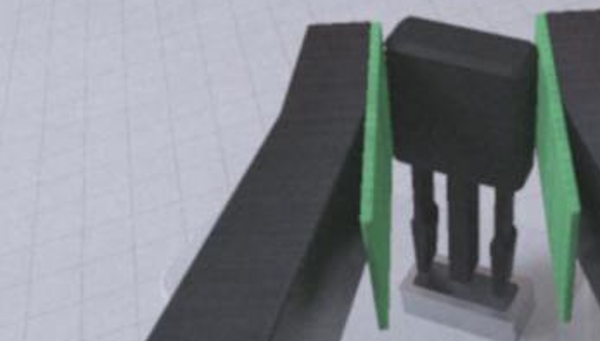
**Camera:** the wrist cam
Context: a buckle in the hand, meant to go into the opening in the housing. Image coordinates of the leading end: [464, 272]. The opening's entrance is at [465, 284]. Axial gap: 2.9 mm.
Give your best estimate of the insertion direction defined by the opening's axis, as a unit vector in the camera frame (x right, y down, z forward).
[0.14, 0.81, 0.57]
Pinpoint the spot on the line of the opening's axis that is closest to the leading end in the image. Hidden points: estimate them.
[463, 273]
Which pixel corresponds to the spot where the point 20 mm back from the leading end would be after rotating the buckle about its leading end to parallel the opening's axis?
[450, 185]
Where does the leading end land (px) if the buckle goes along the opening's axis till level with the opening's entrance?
[466, 284]
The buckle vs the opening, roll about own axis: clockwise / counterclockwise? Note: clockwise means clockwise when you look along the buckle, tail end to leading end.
Counterclockwise
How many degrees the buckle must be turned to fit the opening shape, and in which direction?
3° clockwise
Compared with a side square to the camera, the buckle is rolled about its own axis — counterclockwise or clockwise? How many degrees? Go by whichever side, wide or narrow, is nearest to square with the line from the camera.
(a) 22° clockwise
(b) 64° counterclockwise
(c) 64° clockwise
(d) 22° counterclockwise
a
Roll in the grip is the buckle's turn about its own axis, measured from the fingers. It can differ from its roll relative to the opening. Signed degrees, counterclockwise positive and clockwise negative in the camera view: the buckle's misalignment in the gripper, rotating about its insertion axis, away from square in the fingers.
-24°
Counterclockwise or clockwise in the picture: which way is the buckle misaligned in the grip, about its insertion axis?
clockwise
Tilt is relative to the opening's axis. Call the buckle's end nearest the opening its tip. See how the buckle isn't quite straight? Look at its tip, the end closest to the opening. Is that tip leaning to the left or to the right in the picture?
Left
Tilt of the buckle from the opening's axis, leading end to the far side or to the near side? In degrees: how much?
3° to the far side
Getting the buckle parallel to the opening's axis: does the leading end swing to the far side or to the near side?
Near side
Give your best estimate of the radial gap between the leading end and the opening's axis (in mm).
0
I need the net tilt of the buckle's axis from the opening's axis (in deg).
6
